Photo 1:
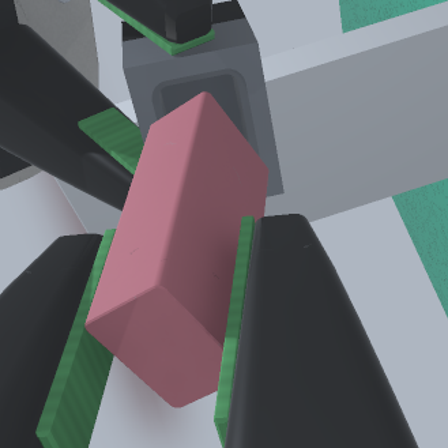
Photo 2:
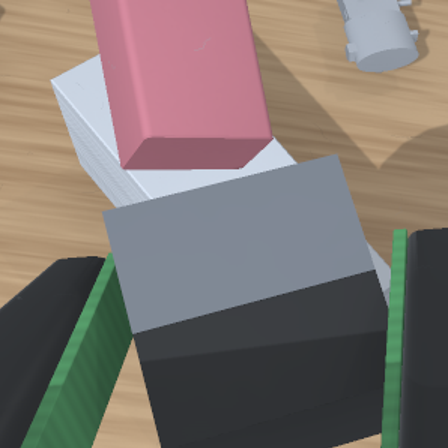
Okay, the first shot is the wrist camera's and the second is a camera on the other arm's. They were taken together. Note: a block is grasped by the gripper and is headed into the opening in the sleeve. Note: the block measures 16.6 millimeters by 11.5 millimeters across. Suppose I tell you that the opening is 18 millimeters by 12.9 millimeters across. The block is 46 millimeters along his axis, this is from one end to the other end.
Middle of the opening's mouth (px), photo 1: x=208, y=135
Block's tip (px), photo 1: x=210, y=149
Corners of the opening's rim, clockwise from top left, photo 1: x=157, y=90, x=236, y=74, x=256, y=176, x=183, y=191
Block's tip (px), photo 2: x=197, y=154
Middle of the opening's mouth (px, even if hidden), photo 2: x=234, y=225
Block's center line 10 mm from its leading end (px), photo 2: x=182, y=77
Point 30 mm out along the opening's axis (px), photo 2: x=175, y=25
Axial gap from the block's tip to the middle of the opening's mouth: 10.6 mm
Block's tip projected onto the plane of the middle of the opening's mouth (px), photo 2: x=218, y=228
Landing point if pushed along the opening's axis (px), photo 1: x=204, y=124
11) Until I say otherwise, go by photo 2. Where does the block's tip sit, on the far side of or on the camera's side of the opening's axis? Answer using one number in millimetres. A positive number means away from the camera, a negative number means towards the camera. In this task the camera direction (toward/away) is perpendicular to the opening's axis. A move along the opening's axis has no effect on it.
-0.3
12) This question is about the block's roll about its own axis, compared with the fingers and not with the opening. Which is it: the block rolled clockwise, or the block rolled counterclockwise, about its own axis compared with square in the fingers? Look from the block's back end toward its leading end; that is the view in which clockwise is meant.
Counterclockwise
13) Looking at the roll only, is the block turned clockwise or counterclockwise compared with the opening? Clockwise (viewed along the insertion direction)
Counterclockwise
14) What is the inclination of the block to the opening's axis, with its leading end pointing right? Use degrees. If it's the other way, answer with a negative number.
-5
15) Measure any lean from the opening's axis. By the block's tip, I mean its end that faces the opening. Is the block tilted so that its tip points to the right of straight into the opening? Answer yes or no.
no
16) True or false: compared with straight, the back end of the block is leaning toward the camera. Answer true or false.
true
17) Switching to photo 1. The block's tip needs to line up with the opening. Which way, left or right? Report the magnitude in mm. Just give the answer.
0.3 mm right
